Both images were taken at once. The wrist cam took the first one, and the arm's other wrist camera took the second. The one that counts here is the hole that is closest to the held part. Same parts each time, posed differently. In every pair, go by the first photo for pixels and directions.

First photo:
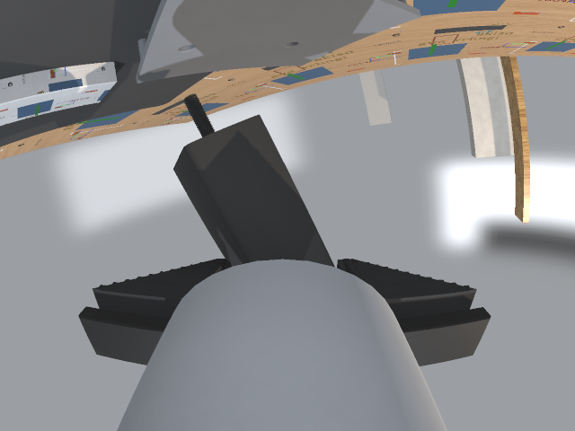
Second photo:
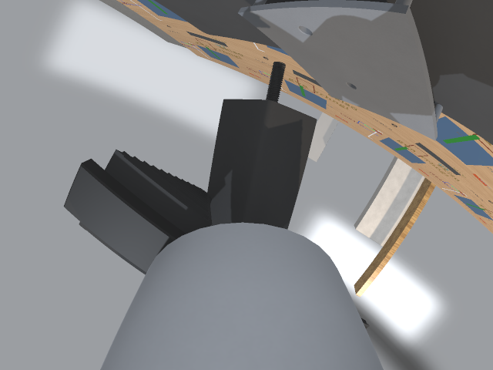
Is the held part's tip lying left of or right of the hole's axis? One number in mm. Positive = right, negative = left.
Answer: -3
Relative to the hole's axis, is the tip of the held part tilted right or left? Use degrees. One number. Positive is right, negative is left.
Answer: -13.7
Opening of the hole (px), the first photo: [186, 48]
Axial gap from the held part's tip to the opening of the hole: 21 mm

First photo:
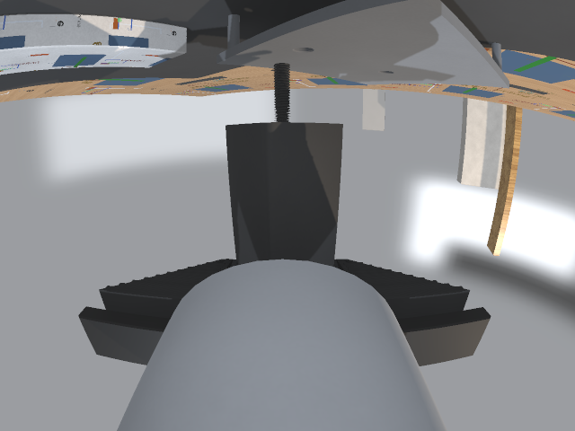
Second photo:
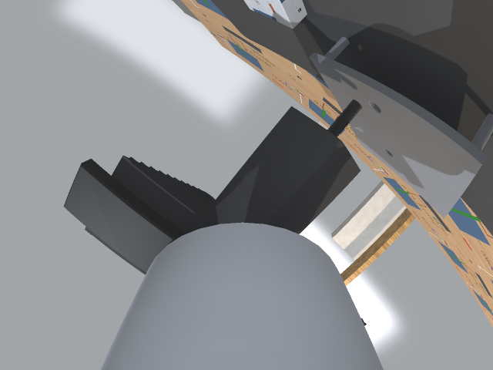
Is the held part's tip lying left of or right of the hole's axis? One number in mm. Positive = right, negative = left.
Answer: -8
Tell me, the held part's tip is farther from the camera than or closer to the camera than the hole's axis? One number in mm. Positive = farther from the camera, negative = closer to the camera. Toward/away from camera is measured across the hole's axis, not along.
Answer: -1
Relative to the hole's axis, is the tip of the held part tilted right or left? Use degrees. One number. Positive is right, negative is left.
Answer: -0.3
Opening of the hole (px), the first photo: [303, 50]
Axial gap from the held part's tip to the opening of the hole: 6 mm

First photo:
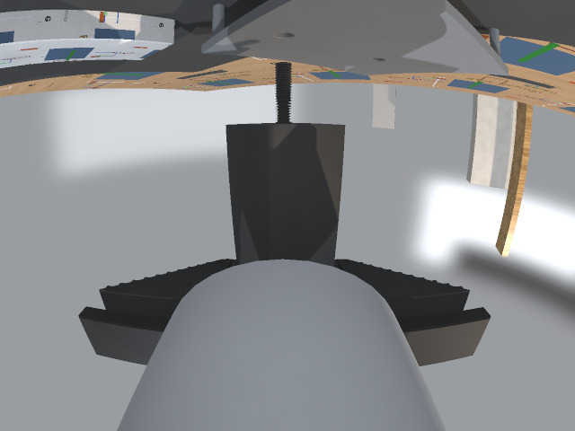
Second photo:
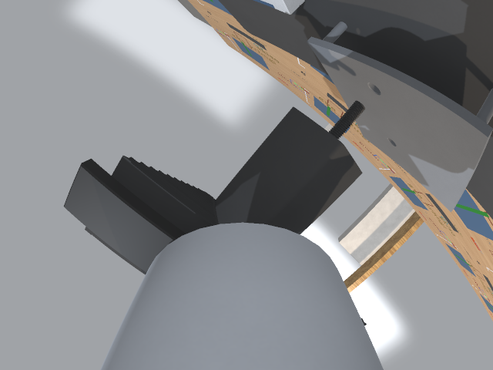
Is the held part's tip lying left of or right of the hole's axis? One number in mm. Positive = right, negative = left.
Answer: 0
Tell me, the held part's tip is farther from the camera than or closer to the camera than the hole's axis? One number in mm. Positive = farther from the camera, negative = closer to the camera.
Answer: 0
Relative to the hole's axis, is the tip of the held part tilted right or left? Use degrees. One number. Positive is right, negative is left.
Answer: 0.0
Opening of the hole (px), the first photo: [283, 35]
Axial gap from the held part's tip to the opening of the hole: 11 mm
